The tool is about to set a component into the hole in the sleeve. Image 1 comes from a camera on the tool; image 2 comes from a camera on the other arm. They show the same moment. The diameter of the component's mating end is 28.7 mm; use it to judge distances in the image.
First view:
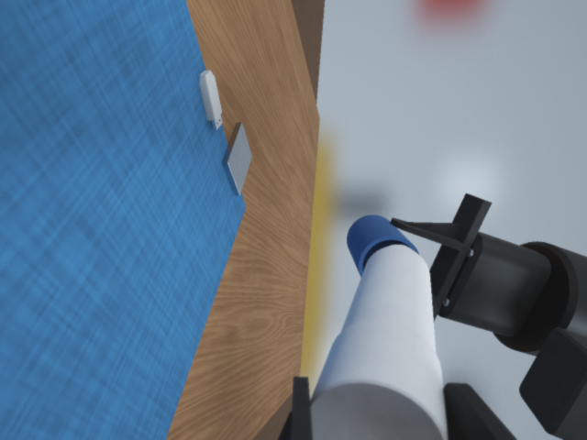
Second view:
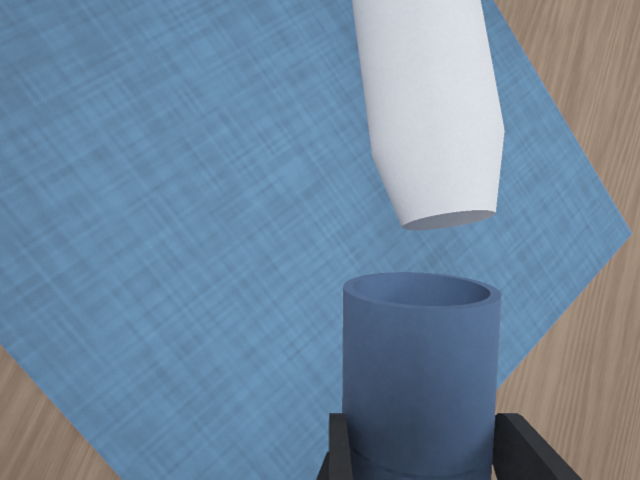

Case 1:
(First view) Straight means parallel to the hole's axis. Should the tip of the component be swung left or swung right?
It should be swung left.

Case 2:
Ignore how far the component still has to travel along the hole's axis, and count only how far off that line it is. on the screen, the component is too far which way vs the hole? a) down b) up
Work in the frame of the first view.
b

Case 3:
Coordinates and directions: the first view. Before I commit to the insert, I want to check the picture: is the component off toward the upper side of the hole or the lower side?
It's off toward the upper side in the picture.
